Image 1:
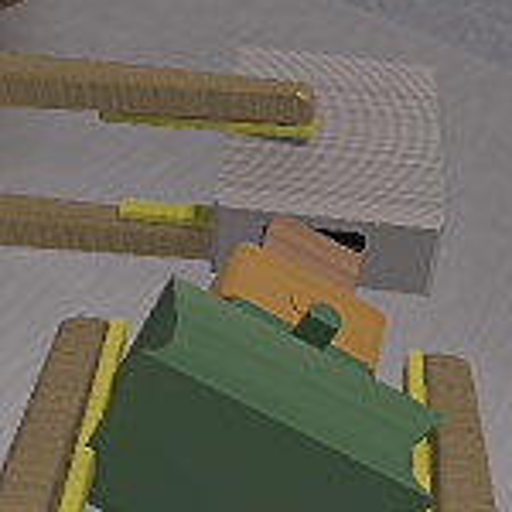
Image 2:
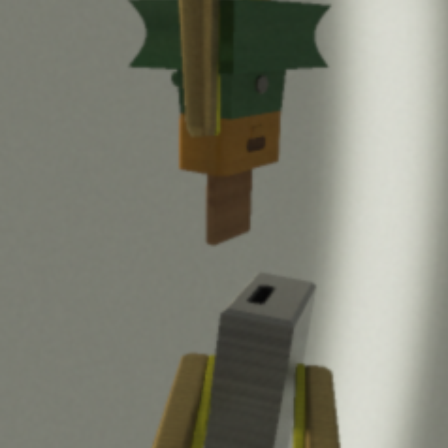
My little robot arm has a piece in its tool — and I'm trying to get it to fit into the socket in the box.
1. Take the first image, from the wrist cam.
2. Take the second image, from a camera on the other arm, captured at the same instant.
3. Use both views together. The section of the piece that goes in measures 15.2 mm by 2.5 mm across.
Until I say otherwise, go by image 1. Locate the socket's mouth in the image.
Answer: (313, 238)
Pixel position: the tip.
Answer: (315, 238)
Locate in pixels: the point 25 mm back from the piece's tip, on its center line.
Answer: (286, 340)
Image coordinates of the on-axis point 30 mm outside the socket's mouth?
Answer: (305, 366)
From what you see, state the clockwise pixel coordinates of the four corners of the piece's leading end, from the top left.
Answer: (277, 210), (361, 255), (353, 266), (270, 221)
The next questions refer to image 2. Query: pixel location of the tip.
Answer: (228, 237)
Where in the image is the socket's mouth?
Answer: (261, 294)
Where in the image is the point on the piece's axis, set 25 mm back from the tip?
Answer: (231, 132)
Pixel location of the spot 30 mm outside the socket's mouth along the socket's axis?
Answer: (279, 168)
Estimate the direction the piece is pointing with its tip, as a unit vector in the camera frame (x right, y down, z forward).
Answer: [-0.01, 0.87, 0.50]
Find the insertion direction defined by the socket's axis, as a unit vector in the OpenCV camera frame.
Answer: [-0.11, 0.91, 0.40]
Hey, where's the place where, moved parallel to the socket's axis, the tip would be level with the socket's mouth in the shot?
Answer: (222, 286)
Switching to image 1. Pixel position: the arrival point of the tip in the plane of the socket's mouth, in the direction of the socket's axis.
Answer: (318, 190)
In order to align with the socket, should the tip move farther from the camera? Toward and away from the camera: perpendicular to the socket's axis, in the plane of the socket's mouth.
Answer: yes
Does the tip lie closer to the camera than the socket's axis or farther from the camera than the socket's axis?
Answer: closer
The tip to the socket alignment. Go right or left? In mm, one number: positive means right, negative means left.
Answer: -0.3
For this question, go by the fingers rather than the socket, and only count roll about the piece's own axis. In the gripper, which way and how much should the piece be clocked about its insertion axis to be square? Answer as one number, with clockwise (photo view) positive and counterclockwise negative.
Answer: -22°
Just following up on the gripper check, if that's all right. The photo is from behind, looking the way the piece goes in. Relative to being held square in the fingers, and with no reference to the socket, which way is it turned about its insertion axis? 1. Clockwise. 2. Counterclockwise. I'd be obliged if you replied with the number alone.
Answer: 1
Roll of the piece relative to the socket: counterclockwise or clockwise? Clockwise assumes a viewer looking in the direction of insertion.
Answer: clockwise
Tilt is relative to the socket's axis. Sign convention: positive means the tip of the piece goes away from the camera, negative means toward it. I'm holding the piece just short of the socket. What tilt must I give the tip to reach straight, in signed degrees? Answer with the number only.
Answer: -4
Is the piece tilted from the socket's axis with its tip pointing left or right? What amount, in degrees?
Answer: 7° right
